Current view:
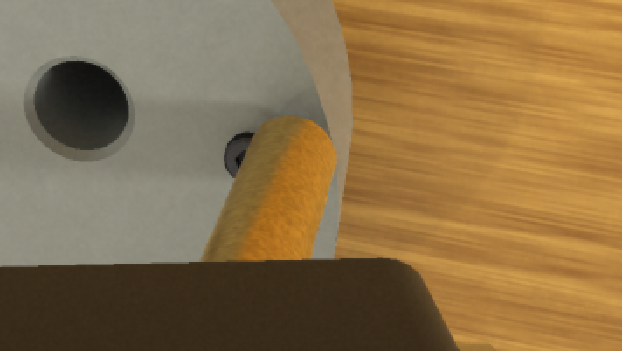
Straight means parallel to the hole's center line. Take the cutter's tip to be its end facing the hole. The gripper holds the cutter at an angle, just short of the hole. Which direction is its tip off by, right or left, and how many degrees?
Right, 3 degrees

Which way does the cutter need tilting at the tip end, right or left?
Left

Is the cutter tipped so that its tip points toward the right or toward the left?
Its tip points toward the right.

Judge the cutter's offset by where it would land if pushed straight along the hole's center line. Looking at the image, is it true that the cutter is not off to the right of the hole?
No

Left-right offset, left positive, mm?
-20 mm
